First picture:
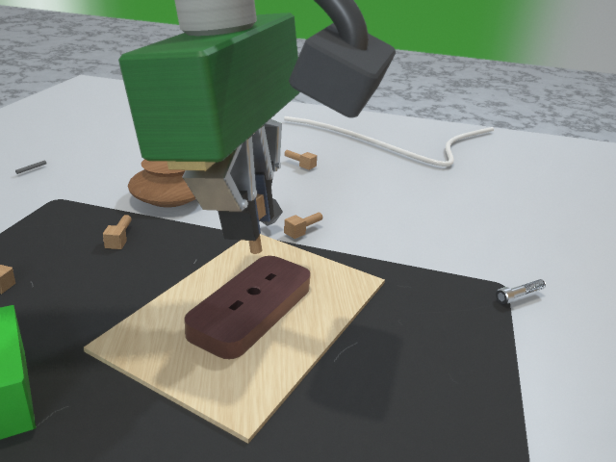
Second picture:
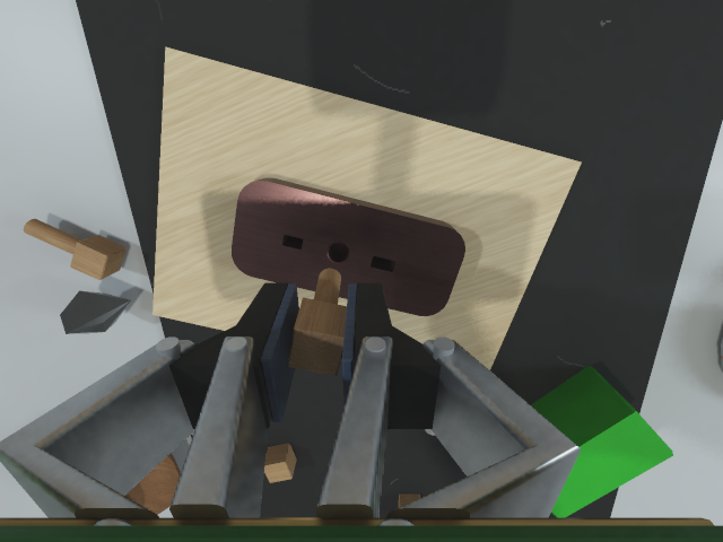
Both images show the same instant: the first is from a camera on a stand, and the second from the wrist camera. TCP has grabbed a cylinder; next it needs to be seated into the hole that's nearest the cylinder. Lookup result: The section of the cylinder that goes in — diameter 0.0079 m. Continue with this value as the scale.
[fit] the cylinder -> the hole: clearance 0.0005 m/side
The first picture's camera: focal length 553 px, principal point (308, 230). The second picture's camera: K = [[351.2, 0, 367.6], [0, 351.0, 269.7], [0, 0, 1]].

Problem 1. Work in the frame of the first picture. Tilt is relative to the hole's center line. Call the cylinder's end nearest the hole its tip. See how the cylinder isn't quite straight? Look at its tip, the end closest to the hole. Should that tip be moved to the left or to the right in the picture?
Left
